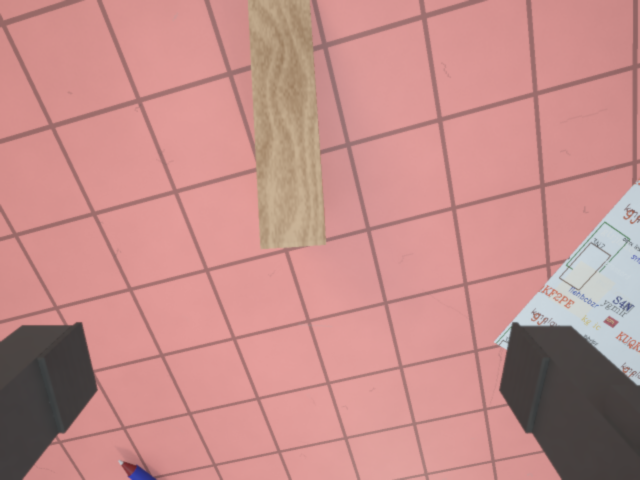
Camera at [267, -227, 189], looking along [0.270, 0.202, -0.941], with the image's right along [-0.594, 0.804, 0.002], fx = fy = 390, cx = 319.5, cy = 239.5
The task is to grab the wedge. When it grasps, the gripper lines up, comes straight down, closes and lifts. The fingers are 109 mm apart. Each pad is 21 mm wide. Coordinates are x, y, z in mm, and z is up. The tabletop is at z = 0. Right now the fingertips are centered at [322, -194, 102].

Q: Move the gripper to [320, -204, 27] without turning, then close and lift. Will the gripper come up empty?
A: No

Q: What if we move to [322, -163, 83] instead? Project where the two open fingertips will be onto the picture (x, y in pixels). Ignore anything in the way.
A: [210, 368] and [545, 368]

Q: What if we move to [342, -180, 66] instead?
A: [156, 352] and [449, 353]

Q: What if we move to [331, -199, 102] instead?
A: [59, 369] and [468, 369]

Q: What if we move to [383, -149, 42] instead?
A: [191, 412] and [421, 412]

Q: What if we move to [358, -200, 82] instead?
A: [59, 382] and [386, 382]

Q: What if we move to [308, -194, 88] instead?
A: [138, 294] and [518, 294]

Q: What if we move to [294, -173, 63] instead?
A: [242, 263] and [553, 264]
